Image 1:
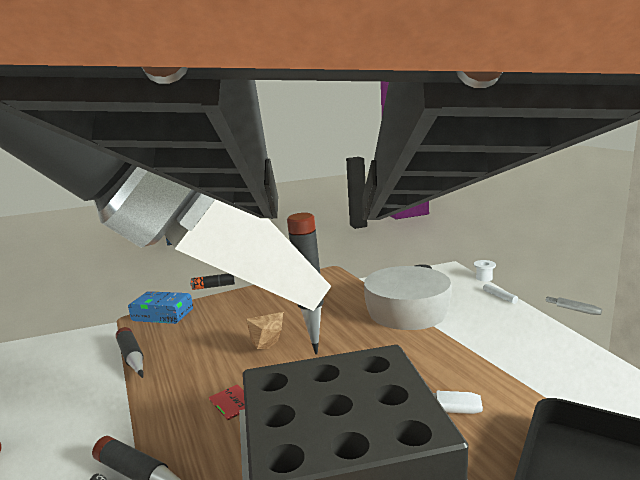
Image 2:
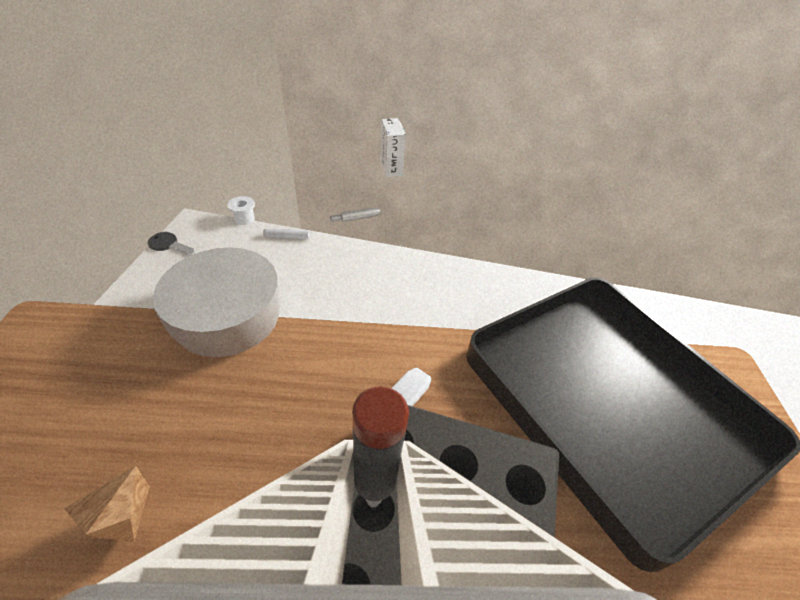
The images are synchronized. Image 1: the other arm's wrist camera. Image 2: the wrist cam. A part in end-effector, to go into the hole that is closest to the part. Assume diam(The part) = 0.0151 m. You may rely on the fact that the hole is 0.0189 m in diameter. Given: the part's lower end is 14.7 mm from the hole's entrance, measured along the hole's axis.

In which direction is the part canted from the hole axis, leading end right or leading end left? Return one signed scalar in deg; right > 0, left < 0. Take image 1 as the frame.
+2
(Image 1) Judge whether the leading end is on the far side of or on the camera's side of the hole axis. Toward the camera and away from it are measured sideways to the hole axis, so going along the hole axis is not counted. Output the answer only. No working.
Camera's side
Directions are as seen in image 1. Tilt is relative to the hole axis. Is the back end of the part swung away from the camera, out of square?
No
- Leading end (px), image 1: [316, 353]
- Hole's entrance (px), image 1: [324, 372]
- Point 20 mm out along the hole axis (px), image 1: [322, 344]
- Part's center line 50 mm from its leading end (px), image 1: [307, 278]
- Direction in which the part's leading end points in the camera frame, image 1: [0.10, 0.94, 0.33]
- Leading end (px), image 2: [373, 507]
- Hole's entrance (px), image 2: [373, 508]
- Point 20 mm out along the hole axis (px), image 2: [374, 492]
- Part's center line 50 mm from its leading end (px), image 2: [376, 462]
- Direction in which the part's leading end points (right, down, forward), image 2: [-0.07, 0.65, 0.75]
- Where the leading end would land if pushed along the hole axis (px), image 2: [372, 518]
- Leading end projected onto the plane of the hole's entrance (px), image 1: [318, 374]
